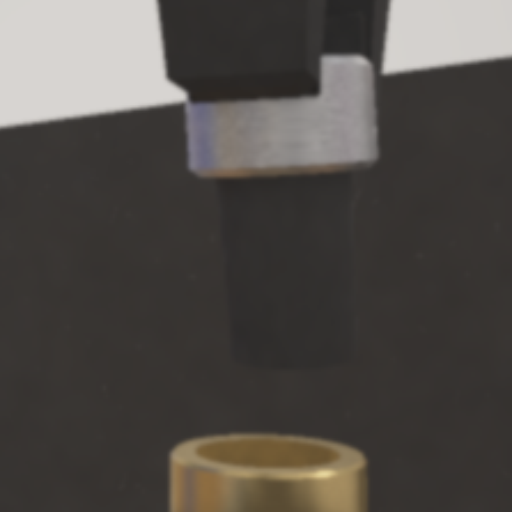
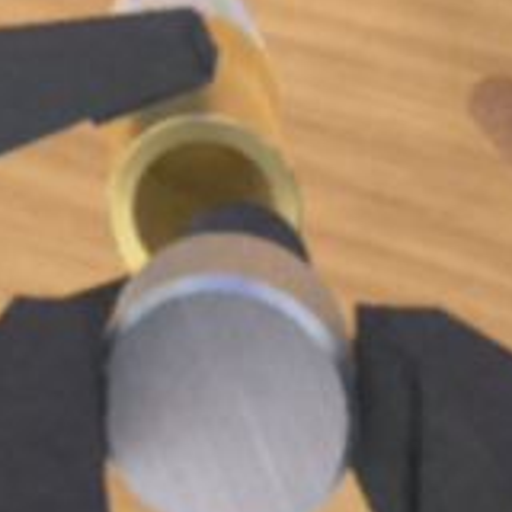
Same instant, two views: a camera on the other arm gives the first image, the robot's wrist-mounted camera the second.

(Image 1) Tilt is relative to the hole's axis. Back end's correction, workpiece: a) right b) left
a

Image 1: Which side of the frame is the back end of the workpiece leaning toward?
Left

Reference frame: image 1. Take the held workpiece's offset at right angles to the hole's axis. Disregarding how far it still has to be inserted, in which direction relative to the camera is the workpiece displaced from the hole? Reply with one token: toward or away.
away

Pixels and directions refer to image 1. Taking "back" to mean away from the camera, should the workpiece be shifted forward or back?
forward

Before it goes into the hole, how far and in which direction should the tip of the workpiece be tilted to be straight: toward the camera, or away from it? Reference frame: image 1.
6° toward the camera

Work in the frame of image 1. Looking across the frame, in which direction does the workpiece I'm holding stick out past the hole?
To the right.

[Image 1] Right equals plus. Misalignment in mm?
3.4 mm

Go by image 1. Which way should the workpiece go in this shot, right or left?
It should go left.
